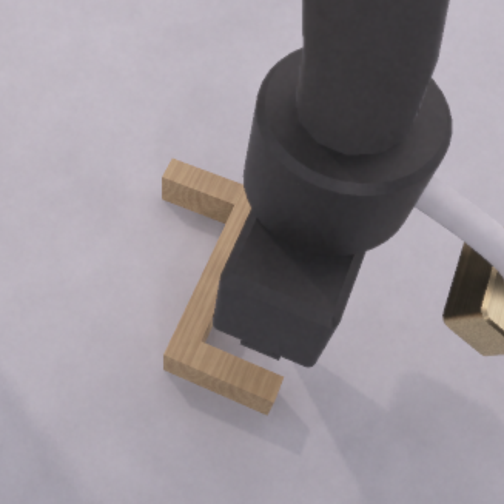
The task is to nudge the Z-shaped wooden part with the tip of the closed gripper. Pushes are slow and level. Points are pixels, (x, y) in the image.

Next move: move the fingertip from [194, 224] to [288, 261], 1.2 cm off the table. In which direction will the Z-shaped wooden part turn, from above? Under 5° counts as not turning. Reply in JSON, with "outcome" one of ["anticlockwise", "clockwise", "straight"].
{"outcome": "clockwise"}
